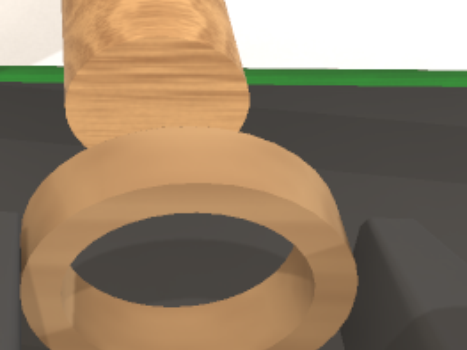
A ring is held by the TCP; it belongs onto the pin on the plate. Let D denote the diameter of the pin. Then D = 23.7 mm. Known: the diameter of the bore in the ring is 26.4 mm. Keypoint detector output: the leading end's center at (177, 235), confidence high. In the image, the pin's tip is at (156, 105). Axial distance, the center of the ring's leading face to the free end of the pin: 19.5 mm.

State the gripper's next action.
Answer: It's lined up and straight, so push it straight on.
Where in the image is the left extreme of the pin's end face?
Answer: (66, 116)
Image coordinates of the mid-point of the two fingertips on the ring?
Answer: (183, 264)
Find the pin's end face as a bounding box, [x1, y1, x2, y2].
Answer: [65, 37, 249, 168]
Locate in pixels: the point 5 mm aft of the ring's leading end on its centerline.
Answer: (183, 275)
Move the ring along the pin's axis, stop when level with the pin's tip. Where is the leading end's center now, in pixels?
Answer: (157, 105)
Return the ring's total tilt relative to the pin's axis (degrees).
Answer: 0°
